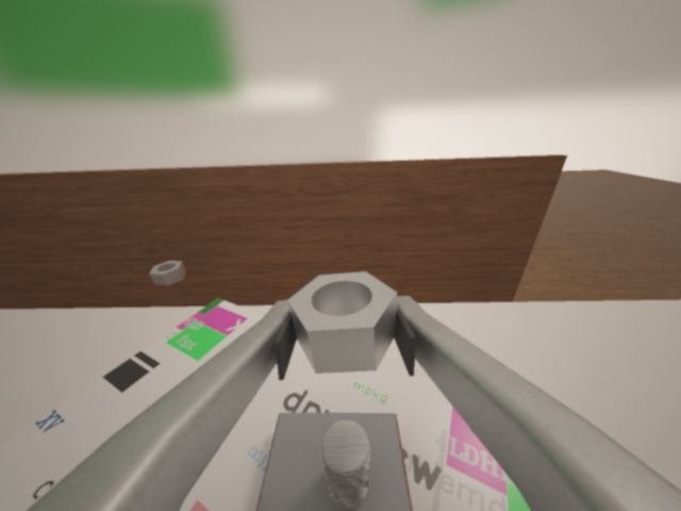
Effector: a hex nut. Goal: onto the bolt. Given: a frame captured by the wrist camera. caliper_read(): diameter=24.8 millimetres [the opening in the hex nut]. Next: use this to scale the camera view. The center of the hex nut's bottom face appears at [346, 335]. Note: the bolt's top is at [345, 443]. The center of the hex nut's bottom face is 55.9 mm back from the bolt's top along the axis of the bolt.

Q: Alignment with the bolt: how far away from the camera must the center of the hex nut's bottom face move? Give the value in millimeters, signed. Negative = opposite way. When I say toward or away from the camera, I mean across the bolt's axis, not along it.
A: -15.9

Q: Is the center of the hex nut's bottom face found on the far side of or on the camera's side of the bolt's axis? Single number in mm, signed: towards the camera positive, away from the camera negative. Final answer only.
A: -15.9

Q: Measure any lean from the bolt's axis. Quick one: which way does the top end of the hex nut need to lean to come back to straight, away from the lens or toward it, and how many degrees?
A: Toward the lens, 4°

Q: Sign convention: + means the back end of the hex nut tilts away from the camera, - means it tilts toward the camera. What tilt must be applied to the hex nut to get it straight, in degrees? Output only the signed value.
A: -4

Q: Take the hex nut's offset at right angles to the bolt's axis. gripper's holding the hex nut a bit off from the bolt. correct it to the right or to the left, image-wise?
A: to the left

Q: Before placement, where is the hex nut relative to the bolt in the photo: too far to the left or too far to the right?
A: It's too far to the right.

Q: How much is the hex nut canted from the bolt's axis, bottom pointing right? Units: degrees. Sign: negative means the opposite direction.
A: 4
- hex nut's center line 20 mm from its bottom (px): [341, 297]
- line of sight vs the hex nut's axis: 48 degrees
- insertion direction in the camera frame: [0.04, 0.88, 0.48]
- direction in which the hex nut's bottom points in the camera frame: [0.10, 0.91, 0.41]
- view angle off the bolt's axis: 24 degrees
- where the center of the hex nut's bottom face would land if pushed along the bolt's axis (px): [348, 409]
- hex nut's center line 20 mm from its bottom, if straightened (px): [344, 299]
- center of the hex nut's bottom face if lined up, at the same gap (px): [342, 367]
